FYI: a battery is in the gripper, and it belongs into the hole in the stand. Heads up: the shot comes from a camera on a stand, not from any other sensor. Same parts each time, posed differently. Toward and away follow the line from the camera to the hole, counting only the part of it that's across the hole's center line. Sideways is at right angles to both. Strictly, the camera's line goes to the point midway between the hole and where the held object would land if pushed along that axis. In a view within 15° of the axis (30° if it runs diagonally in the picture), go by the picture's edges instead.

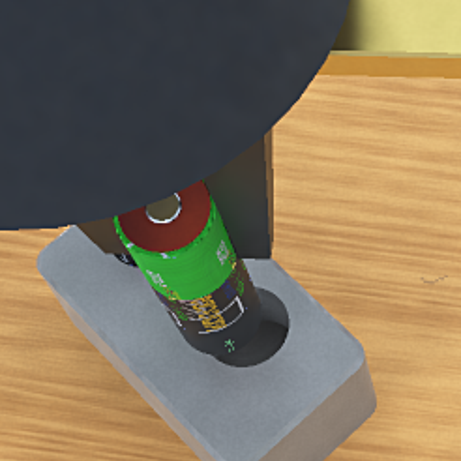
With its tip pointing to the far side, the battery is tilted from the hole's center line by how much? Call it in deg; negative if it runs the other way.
8

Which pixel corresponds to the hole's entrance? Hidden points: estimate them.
(245, 326)

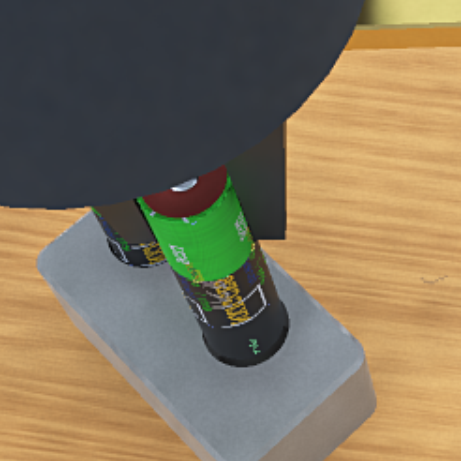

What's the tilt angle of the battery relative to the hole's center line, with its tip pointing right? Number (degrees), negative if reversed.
0

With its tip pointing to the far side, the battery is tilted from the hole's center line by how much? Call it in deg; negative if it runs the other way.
0

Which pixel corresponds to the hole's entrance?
(245, 326)

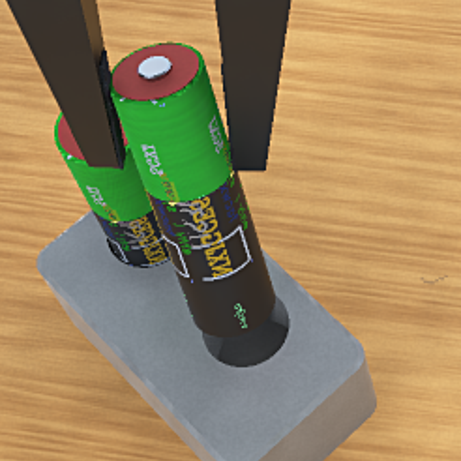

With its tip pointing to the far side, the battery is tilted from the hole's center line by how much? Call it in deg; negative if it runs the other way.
-18

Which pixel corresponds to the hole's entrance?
(245, 326)

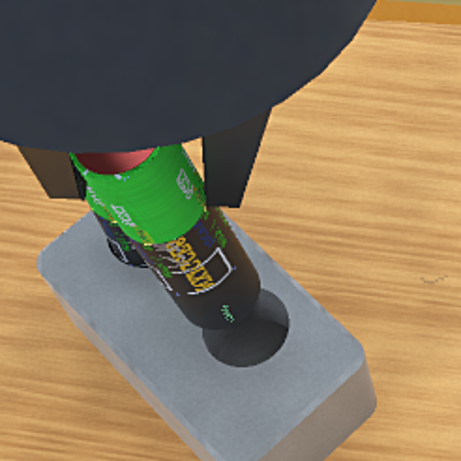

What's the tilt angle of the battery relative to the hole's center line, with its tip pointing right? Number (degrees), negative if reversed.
5

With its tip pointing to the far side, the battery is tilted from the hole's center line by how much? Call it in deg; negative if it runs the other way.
-3

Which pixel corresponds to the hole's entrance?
(245, 326)

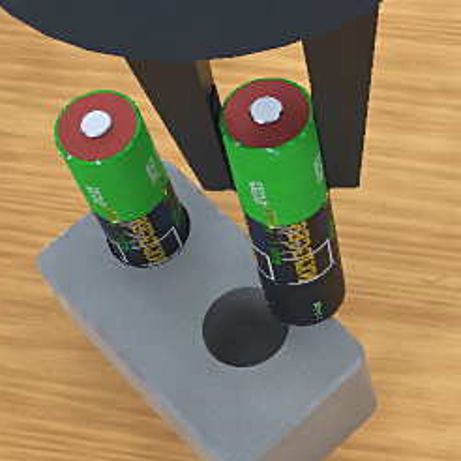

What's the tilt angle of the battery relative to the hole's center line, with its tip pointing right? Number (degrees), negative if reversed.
-3

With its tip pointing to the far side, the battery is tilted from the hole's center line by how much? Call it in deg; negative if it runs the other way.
-5

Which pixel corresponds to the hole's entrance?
(245, 326)

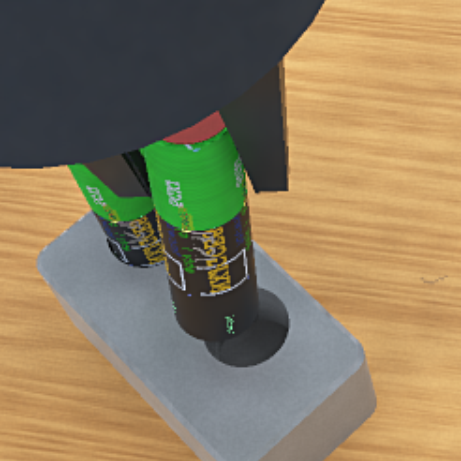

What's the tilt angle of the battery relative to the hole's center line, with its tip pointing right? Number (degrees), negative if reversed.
-9

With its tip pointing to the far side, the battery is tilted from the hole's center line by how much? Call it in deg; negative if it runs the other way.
-6

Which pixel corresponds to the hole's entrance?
(245, 326)

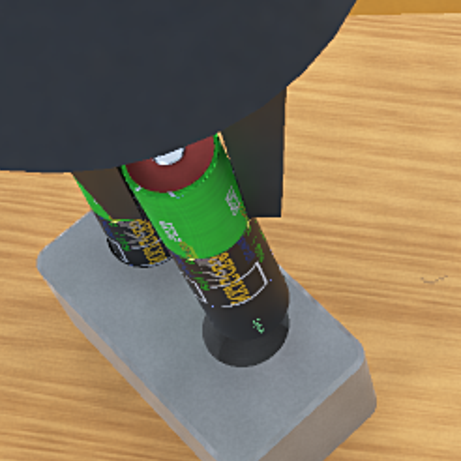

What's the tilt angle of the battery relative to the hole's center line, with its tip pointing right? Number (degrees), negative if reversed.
3

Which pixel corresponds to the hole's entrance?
(245, 326)

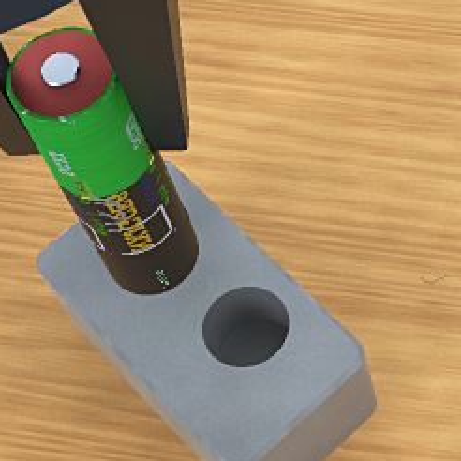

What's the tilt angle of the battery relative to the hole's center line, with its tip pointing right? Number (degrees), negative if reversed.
0

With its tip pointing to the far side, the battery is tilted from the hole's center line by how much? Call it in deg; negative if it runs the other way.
0

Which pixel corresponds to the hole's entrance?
(245, 326)
